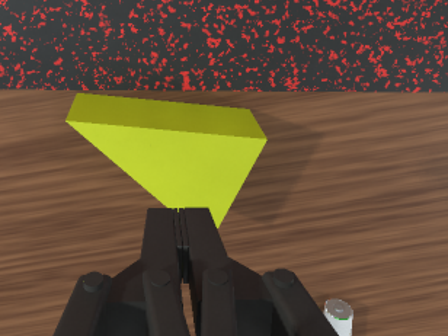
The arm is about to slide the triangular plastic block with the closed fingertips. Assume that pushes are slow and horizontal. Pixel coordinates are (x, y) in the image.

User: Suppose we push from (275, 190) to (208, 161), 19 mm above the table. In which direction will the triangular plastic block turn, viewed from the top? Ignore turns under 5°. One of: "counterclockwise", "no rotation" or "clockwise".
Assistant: no rotation

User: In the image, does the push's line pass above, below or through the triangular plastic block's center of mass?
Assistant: Through it

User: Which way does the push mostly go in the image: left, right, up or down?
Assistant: left
